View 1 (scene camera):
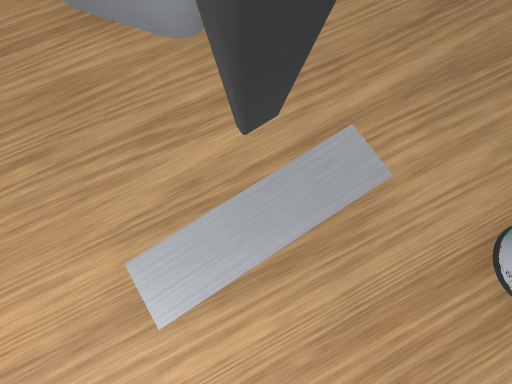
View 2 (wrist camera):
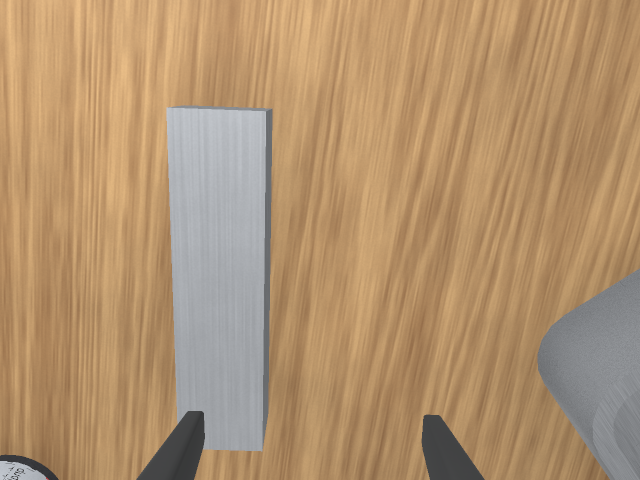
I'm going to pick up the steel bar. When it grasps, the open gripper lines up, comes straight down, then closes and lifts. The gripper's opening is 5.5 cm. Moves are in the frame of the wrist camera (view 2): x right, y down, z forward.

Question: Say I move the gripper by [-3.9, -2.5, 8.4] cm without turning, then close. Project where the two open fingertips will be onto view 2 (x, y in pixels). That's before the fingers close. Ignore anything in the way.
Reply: [151, 295] and [287, 297]

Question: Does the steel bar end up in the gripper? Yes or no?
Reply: No

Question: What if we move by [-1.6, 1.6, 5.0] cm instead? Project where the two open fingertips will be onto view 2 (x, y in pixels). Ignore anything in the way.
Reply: [187, 423] and [347, 425]

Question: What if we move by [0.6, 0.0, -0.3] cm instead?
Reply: [225, 430] and [448, 433]
